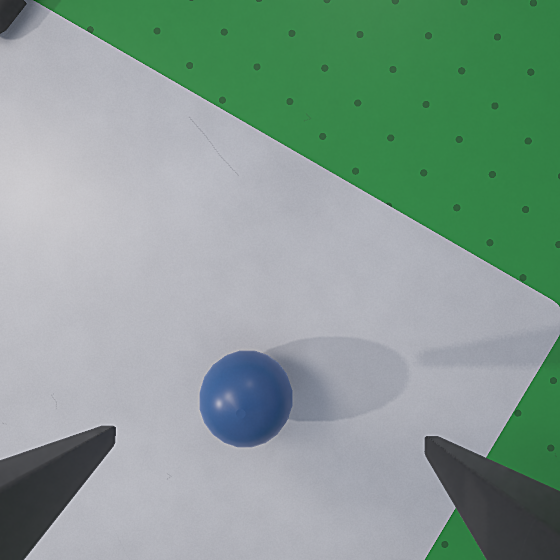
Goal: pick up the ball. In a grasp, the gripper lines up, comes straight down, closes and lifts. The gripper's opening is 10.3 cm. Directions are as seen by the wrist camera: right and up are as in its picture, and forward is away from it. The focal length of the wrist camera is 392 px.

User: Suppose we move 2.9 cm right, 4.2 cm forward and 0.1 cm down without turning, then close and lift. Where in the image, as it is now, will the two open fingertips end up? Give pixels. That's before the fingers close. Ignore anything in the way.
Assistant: (220, 398) and (454, 405)

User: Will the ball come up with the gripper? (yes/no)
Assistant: no

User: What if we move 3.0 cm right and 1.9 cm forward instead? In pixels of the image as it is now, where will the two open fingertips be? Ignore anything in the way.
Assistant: (215, 415) and (486, 424)

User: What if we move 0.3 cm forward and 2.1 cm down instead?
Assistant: (119, 491) and (421, 502)
